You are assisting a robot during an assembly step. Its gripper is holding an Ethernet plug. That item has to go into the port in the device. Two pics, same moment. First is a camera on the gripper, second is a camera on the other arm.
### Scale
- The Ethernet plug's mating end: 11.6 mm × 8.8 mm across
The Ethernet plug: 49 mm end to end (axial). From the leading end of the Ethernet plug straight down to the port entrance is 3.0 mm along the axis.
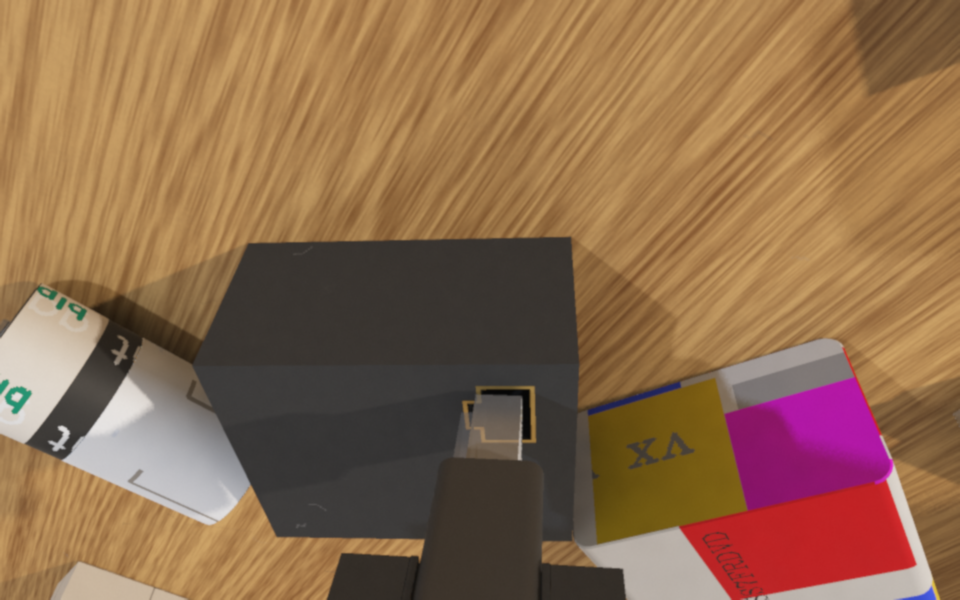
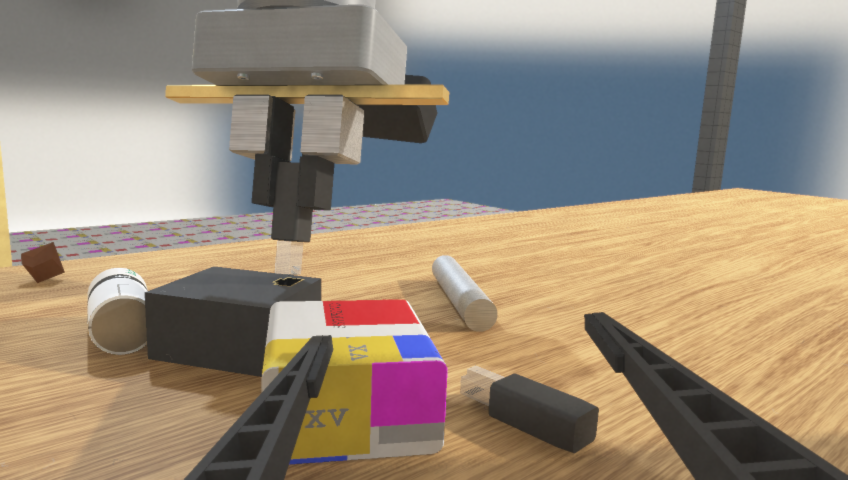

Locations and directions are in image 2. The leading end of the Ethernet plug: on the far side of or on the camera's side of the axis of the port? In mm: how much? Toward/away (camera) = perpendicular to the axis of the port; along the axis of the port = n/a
Far side, 1.6 mm
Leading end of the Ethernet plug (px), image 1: (499, 426)
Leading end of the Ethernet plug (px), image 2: (288, 274)
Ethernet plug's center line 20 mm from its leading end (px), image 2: (291, 230)
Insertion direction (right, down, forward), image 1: [0.05, -0.68, 0.73]
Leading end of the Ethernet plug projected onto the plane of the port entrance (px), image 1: (499, 410)
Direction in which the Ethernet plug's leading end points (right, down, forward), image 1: [0.09, -0.50, 0.86]
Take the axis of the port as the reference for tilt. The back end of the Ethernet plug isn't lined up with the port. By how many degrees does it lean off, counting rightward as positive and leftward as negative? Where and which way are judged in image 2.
+5°
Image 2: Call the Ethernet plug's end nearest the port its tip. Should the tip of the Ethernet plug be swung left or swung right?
It should be swung right.
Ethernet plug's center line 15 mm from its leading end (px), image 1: (491, 501)
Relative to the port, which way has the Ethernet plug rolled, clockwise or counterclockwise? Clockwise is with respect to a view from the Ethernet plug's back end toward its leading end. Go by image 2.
Clockwise
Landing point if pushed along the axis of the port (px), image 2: (288, 281)
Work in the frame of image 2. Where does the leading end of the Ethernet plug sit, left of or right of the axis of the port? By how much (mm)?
Left, 0.3 mm
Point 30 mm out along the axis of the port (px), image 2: (288, 215)
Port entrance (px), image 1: (506, 415)
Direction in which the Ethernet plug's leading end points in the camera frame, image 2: [-0.07, 1.00, -0.02]
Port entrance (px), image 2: (288, 281)
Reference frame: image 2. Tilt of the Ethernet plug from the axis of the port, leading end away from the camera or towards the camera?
Towards
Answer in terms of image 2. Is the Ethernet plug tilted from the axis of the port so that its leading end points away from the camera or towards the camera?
Towards
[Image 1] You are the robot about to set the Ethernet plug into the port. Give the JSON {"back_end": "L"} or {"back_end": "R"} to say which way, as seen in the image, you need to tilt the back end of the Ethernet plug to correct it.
{"back_end": "R"}
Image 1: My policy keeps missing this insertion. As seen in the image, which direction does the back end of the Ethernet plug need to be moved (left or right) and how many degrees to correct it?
Right, 2 degrees
